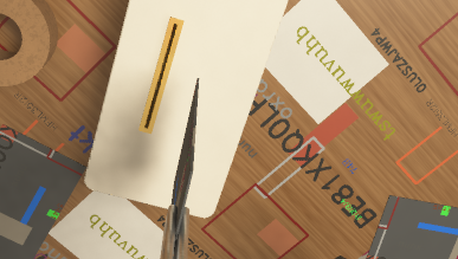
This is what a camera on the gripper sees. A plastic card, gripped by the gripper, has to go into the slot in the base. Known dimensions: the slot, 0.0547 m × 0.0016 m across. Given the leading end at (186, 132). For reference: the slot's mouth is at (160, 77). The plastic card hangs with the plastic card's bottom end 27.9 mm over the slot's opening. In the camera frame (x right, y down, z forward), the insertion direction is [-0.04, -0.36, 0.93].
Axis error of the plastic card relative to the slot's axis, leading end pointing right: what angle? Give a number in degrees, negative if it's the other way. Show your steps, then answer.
Leading end at (186, 132)
50 mm back along its center line: (180, 187)
If it were straight, that would be at (186, 178)
The difference has a component of 5.3 px left
At about 2.65 px/mm, that's 5.3 / 2.65 = 2.0 mm
Its back end leans asin(2.0 / 50) = 2° that way, so its leading end points right
Answer: +2
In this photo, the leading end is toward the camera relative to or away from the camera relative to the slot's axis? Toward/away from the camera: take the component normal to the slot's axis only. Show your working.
Leading end at (186, 132), slot at (160, 77)
Gap along the axis ≈ 27.9 mm
Pushed straight in, it lands at (185, 113)
Its miss has a component of 33.5 px away from the camera
Scale that way ≈ 1.92 px/mm
Offset = 33.5 / 1.92 = 17.4 mm
Answer: Away
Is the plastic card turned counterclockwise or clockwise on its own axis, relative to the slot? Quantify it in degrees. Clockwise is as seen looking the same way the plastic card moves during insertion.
5° counterclockwise
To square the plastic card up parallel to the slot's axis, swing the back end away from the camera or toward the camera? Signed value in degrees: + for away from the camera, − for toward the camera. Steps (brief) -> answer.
Leading end at (186, 132)
50 mm back along its center line: (180, 187)
If it were straight, that would be at (186, 178)
The difference has a component of 9.1 px away from the camera
At about 2.4 px/mm, that's 9.1 / 2.4 = 3.8 mm
Its back end leans asin(3.8 / 50) = 4° that way, so its leading end points toward the camera
Answer: -4
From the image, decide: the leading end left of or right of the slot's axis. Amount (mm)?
13.7 mm right
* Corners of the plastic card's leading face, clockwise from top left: (196, 80), (198, 81), (176, 180), (174, 179)
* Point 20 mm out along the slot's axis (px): (158, 89)
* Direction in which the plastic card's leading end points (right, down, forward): [0.01, -0.43, 0.91]
